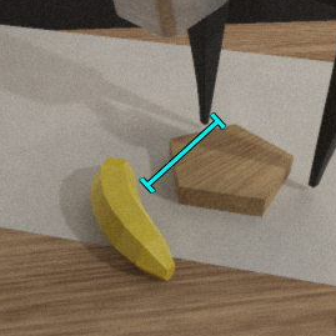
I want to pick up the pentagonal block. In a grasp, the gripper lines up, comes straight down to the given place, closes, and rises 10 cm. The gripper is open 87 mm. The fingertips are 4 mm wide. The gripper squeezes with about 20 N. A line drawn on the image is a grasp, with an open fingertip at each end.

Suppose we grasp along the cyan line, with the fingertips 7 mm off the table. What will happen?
It slips out as the fingers close.
